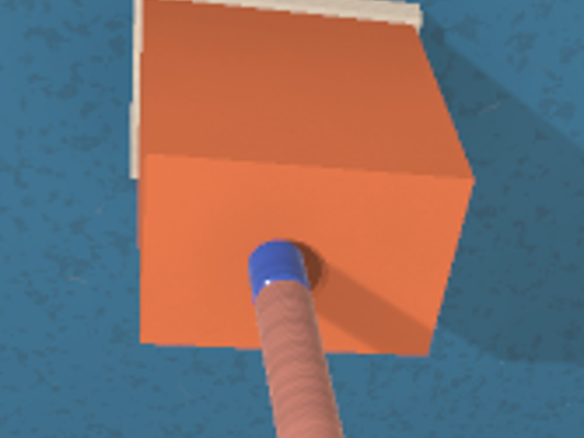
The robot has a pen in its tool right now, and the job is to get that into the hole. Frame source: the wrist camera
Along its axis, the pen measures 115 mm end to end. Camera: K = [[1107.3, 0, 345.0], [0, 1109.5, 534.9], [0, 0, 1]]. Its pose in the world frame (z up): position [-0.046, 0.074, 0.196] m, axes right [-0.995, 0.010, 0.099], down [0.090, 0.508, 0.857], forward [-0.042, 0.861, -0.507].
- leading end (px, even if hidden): (274, 260)
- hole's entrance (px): (288, 275)
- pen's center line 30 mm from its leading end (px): (299, 380)
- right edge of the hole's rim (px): (322, 269)
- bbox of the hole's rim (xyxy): [253, 245, 322, 303]
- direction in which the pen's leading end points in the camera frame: [-0.16, -0.76, 0.63]
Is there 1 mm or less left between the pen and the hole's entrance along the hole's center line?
yes
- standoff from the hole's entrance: 0.3 mm
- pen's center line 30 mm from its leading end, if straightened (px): (292, 376)
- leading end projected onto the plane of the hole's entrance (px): (274, 259)
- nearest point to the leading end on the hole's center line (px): (288, 276)
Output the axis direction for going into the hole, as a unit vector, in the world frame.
[0.04, 0.19, -0.98]
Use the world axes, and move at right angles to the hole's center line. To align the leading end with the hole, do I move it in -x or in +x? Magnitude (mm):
-x, 2.0 mm
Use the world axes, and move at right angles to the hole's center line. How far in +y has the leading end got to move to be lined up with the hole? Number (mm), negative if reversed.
3.4
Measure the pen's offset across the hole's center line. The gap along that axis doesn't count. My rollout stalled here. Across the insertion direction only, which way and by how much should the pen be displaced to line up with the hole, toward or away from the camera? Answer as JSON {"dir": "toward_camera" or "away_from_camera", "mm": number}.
{"dir": "away_from_camera", "mm": 3.6}
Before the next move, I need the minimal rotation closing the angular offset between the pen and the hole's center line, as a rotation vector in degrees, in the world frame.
[2, 2, 0]
